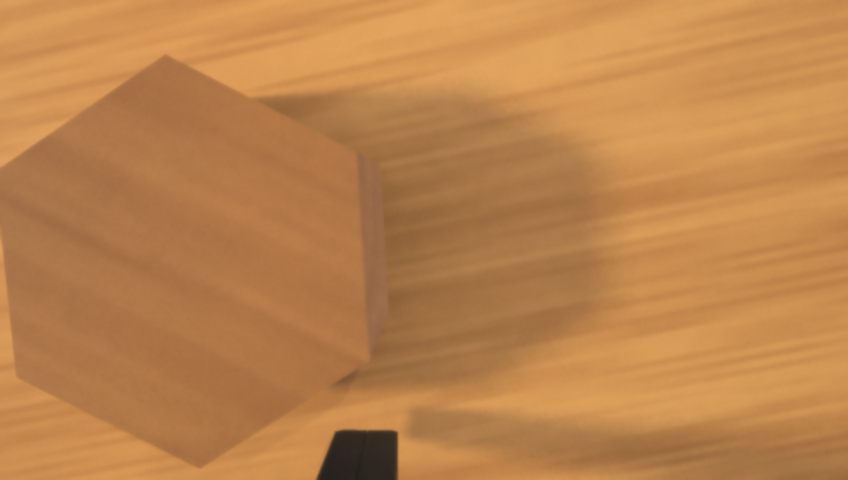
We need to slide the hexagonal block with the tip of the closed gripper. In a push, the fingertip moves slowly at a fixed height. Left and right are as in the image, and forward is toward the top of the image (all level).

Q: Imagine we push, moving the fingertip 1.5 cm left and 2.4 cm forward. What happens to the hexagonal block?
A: It slides along with almost no turn.

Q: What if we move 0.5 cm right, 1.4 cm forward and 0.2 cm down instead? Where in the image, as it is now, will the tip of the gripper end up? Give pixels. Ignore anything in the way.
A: (392, 372)

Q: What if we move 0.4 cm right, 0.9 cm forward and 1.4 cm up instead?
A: (380, 426)
